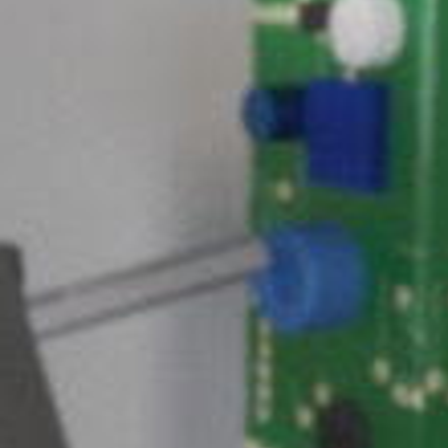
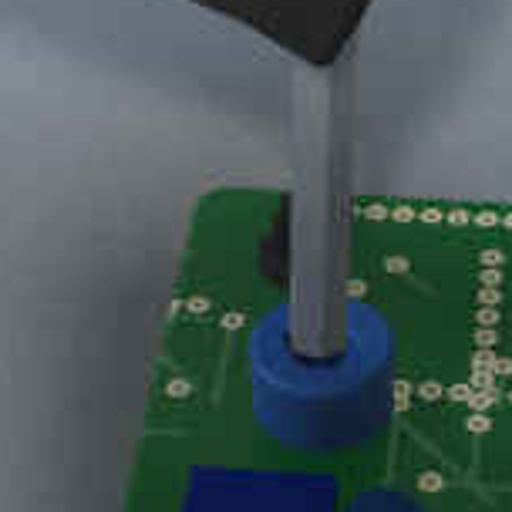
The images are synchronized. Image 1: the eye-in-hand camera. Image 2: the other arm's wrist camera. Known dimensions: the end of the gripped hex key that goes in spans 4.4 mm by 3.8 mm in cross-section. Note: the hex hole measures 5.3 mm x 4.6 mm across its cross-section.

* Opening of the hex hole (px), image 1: (278, 279)
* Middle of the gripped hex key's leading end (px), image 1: (258, 252)
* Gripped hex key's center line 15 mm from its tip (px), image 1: (123, 292)
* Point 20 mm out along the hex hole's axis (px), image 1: (97, 293)
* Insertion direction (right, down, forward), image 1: [0.93, -0.03, 0.36]
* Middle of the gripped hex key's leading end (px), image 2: (317, 344)
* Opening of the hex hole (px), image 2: (322, 340)
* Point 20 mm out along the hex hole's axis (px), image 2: (315, 120)
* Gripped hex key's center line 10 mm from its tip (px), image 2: (321, 220)
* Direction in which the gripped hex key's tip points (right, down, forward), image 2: [-0.02, 0.78, 0.63]
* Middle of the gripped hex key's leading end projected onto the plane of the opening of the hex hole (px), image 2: (318, 367)
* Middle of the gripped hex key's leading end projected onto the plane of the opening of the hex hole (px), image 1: (279, 251)

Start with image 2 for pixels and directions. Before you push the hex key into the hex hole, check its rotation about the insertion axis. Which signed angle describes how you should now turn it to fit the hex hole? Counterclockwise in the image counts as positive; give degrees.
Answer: +16°

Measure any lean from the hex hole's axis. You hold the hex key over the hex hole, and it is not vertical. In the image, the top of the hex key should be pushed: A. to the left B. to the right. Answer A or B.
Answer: A

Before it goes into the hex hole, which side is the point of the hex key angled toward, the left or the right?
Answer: It's angled toward the left.

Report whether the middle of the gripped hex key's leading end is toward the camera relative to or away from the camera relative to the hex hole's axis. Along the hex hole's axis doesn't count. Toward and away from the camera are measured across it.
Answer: Toward

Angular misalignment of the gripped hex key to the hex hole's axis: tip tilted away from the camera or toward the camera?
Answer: Toward

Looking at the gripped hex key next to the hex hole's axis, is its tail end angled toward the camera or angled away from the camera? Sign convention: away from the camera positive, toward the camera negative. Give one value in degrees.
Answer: +11
